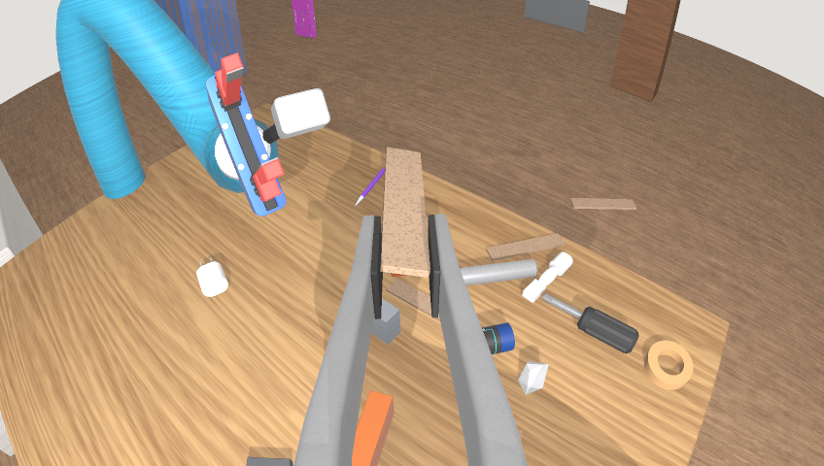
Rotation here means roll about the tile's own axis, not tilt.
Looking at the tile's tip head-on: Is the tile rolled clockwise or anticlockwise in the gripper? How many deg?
11° anticlockwise
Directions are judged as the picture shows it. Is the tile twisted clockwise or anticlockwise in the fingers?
Clockwise
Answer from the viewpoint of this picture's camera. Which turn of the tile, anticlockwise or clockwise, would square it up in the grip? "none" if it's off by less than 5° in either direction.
Anticlockwise
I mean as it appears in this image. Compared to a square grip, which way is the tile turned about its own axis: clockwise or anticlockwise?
Clockwise
